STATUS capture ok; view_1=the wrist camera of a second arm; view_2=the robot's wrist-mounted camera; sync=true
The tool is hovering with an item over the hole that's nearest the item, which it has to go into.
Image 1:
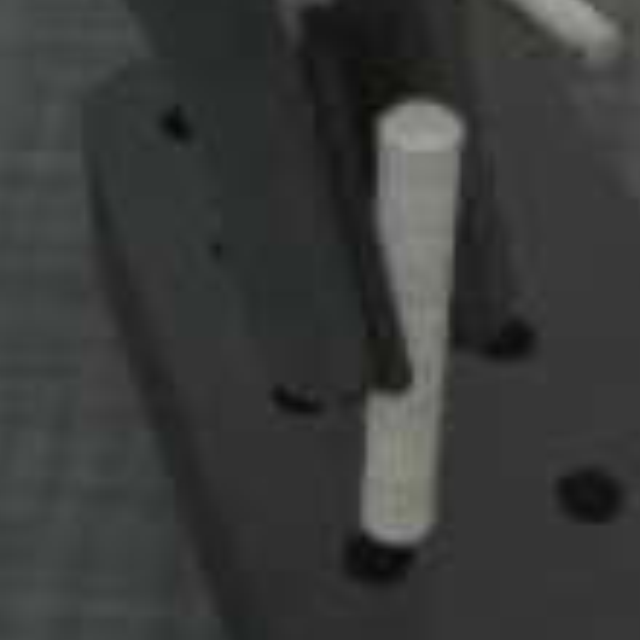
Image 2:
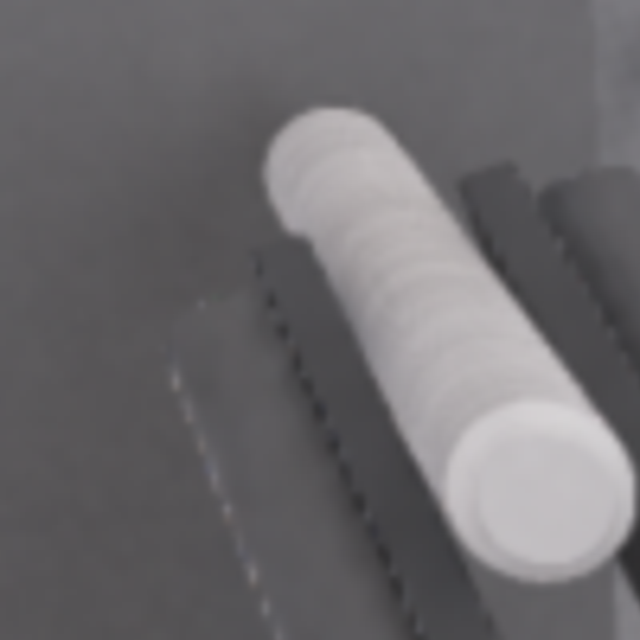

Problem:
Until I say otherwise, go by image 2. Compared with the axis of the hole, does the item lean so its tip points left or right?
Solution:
Right
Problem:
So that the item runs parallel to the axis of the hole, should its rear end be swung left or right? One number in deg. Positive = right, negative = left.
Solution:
3.1
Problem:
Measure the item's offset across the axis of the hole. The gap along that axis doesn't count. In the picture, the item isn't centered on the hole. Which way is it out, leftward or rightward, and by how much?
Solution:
Leftward, 1.1 mm
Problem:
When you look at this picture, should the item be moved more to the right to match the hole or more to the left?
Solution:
right
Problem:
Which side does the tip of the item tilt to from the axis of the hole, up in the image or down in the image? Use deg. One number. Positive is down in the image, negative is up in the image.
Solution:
-5.8
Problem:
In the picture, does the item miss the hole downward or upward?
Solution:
It misses upward in the picture.
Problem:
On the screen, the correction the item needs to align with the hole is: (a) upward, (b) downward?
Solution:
(b) downward
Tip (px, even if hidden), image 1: (397, 525)
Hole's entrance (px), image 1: (377, 556)
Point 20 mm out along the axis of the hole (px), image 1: (383, 361)
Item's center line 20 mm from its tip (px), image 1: (410, 295)
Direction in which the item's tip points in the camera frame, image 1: [-0.05, 0.78, 0.62]
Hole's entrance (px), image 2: (340, 174)
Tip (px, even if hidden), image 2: (332, 170)
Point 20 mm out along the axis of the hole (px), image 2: (485, 277)
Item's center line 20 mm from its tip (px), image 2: (445, 345)
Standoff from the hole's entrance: 4.0 mm
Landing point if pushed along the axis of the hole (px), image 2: (308, 153)
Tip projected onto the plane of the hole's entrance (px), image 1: (395, 560)
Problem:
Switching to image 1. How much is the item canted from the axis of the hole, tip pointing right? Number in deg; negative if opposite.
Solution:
-0.8
